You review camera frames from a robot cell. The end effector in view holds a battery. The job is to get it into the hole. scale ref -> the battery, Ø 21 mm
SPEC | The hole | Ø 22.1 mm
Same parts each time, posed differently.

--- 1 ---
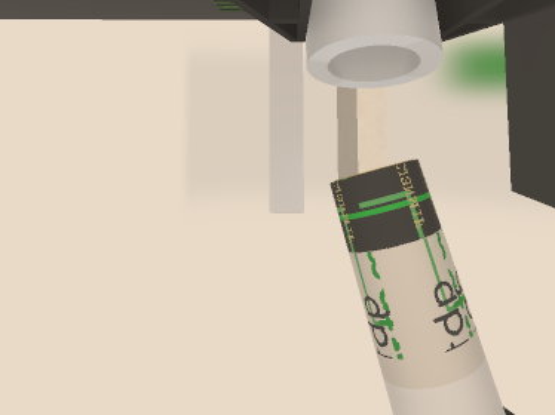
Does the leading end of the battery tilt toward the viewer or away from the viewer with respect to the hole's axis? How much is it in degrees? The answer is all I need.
8° toward
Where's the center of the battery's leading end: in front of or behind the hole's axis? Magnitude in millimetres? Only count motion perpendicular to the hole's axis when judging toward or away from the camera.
6 mm behind
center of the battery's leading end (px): (373, 170)
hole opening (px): (373, 65)
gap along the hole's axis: 24 mm

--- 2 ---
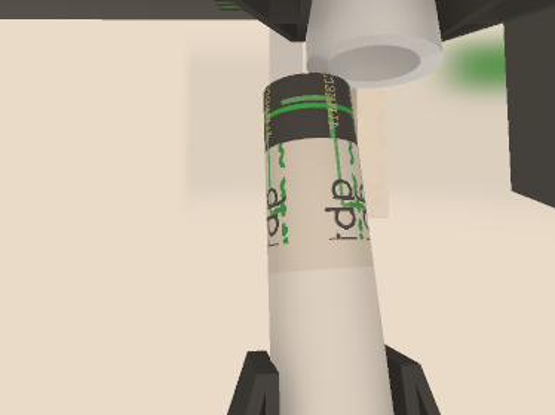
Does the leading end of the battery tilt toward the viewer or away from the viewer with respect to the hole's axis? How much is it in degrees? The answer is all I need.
4° away
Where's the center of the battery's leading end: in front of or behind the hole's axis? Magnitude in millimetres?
1 mm behind
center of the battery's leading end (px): (306, 91)
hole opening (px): (373, 65)
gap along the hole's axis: 5 mm

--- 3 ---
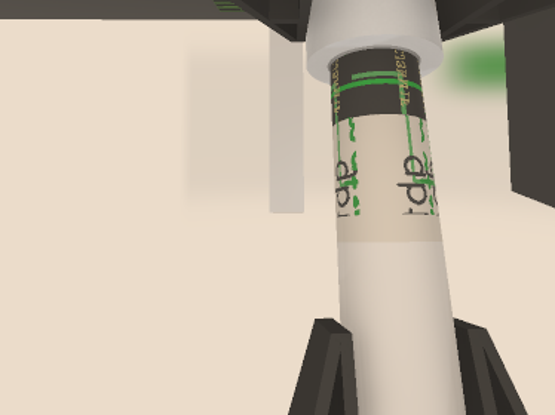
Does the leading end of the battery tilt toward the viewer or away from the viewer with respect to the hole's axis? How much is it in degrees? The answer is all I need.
0°
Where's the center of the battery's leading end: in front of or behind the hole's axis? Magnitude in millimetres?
0 mm
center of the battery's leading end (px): (373, 65)
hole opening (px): (373, 65)
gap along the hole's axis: 0 mm

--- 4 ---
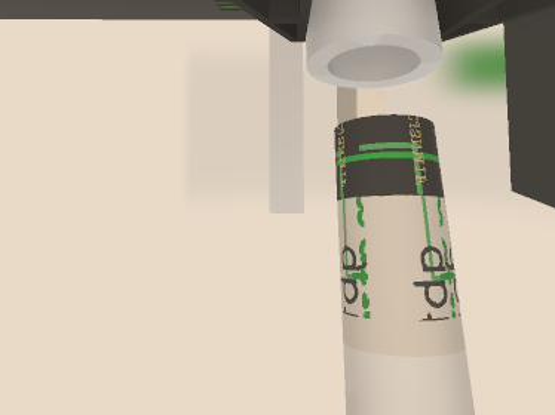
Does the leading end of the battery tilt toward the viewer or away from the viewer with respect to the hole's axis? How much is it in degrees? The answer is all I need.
0°
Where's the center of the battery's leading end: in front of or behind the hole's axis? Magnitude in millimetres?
4 mm in front
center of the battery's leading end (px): (382, 127)
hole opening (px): (373, 65)
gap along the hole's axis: 16 mm

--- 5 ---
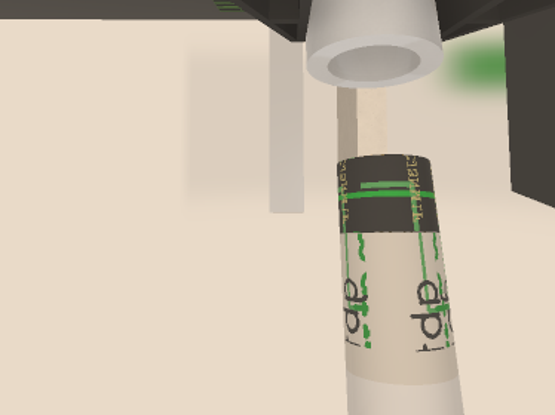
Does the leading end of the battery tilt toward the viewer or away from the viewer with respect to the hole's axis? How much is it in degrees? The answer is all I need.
0°
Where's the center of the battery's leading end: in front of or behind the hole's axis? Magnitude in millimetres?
5 mm behind
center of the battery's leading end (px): (382, 162)
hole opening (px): (373, 65)
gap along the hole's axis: 22 mm

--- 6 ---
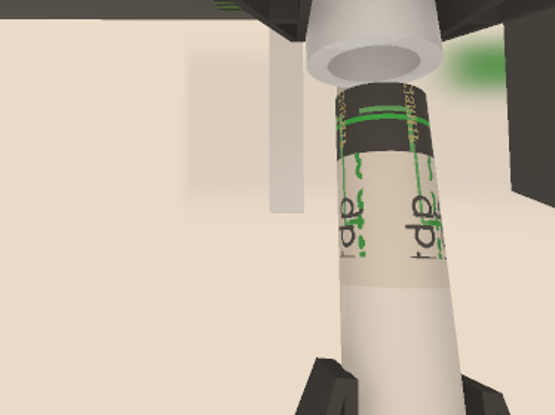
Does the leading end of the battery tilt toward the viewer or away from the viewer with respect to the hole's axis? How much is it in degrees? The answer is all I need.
2° away
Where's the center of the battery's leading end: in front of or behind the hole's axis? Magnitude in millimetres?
2 mm behind
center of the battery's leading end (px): (379, 98)
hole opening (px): (373, 65)
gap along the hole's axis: 8 mm

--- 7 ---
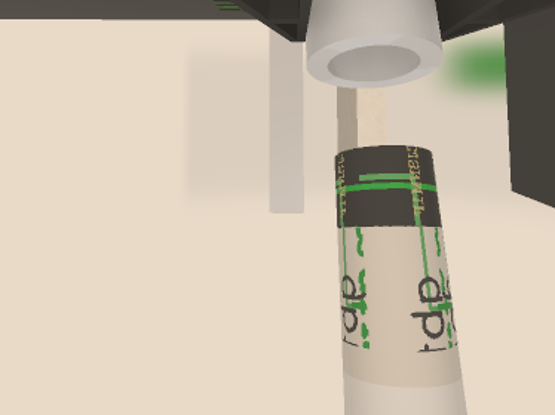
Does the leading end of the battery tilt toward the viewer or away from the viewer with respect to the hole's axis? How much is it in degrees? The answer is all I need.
0°
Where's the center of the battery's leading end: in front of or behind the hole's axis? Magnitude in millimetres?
0 mm
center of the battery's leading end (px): (382, 154)
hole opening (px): (373, 65)
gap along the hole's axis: 22 mm

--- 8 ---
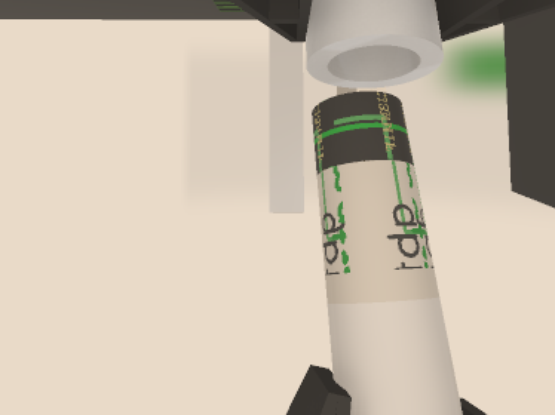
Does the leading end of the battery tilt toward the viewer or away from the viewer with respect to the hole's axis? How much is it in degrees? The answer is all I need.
5° away
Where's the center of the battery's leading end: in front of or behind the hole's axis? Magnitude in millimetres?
1 mm behind
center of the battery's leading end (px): (356, 108)
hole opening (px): (373, 65)
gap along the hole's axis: 10 mm
